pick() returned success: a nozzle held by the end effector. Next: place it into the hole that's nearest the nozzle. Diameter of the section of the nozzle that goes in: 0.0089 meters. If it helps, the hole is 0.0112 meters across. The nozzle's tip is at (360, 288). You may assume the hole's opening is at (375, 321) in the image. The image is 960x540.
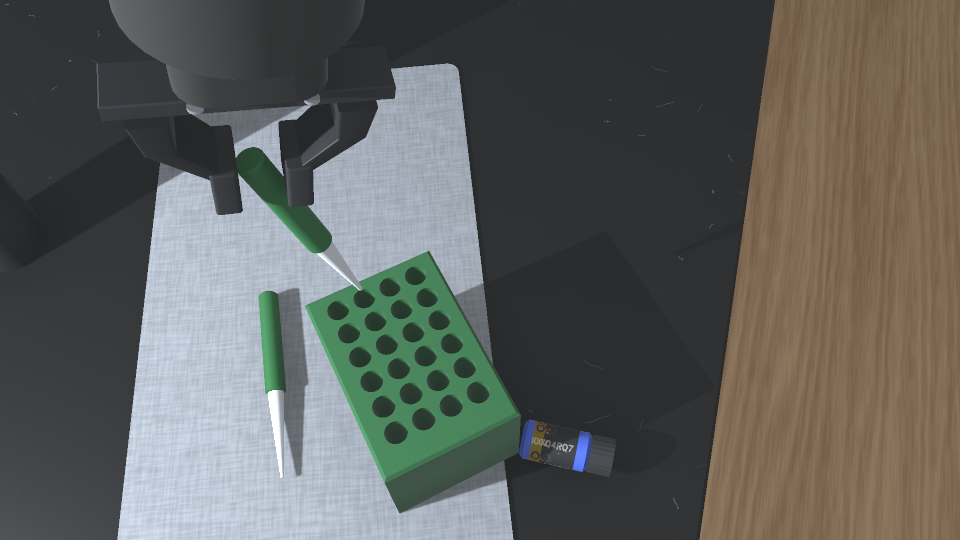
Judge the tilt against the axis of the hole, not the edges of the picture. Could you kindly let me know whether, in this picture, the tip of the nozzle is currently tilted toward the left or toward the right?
The tip is tilted toward the right.

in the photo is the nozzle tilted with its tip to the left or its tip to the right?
right

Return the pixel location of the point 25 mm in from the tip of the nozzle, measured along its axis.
(340, 266)

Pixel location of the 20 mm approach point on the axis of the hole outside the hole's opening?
(369, 303)

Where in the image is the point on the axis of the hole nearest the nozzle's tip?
(364, 287)

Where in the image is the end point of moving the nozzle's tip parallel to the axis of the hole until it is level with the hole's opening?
(371, 322)
